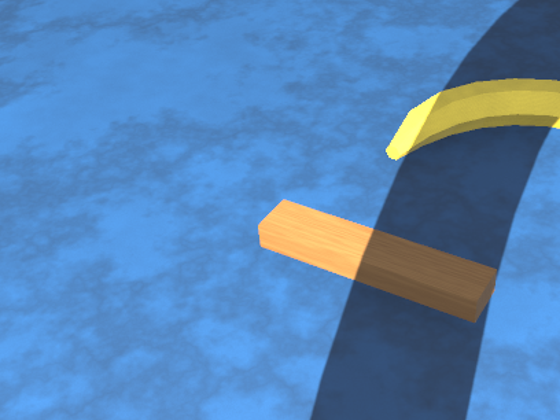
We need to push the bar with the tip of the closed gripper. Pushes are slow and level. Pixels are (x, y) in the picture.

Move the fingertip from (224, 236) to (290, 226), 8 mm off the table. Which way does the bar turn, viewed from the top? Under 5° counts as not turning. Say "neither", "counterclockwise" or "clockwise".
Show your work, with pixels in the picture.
In the picture, it goes mostly right.
The center of mass is at (373, 257).
The push's line passes above the center of mass.
Pushing right, above the center of mass, turns it clockwise.
Answer: clockwise
